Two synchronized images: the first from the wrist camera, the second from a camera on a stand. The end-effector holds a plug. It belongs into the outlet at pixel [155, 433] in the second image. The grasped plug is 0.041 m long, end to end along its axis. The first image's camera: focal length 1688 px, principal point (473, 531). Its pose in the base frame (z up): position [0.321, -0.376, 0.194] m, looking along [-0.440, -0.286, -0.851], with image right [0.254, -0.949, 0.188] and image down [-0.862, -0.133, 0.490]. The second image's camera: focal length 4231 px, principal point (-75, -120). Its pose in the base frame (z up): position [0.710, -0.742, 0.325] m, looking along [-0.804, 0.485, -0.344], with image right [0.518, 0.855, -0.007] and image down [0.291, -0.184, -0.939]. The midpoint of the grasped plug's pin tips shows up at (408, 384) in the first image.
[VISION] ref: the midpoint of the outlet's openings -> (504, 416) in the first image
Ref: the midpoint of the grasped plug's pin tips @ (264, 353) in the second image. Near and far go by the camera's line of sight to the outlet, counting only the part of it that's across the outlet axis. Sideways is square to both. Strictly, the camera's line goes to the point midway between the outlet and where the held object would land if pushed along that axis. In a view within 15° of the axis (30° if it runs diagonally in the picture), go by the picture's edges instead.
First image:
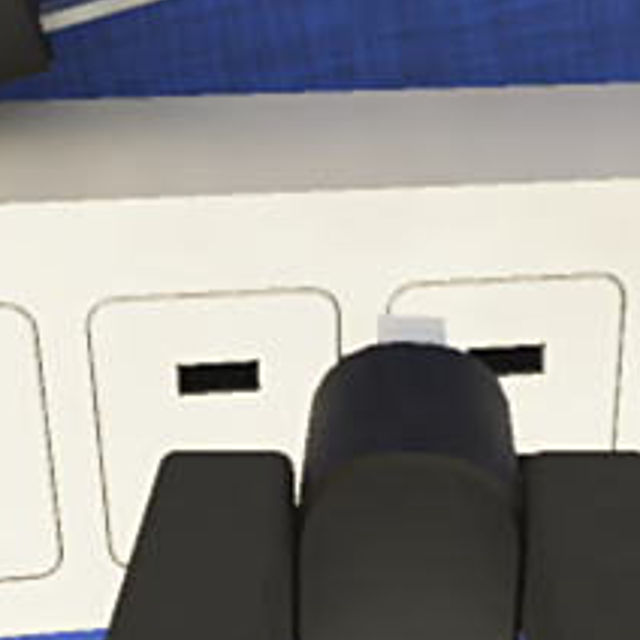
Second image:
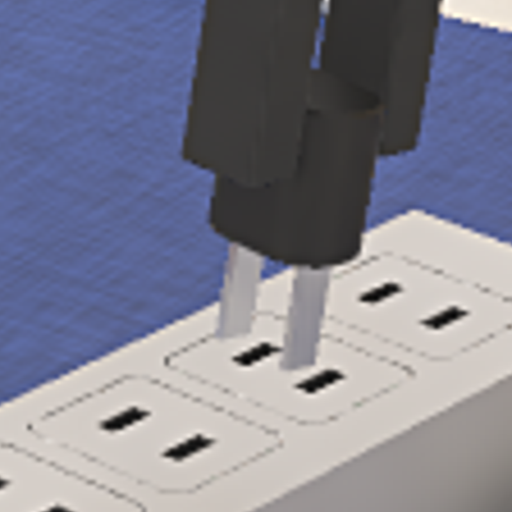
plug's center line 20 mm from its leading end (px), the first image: (408, 473)
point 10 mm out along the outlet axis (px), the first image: (524, 458)
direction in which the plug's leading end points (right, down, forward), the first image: [-0.03, -0.46, 0.89]
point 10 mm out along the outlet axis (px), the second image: (156, 372)
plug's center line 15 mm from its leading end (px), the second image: (280, 257)
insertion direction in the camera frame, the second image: [0.01, 0.94, 0.34]
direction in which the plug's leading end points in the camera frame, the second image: [-0.13, 0.95, 0.27]
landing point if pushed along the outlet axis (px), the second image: (262, 428)
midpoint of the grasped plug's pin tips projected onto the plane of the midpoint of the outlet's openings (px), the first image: (390, 334)
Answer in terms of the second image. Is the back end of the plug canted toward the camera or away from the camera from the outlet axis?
away
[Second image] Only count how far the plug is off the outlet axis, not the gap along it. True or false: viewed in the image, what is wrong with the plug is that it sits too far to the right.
True
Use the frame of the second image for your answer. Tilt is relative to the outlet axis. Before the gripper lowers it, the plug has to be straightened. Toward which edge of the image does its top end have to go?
Left
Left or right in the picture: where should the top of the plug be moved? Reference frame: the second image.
Left
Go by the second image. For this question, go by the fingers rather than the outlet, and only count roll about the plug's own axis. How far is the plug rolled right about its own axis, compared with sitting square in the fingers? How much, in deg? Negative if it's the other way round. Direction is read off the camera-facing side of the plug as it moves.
-2
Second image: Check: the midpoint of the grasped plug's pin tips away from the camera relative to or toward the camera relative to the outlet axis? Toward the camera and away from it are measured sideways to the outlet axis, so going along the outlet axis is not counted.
away
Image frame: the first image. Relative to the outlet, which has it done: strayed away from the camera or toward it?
toward
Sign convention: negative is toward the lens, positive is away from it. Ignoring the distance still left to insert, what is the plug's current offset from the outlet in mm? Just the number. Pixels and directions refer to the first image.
-13.9
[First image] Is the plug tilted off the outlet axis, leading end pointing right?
yes
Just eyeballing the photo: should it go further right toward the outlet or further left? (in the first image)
It should go further right.
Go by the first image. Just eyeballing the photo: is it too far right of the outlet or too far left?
It's too far left.
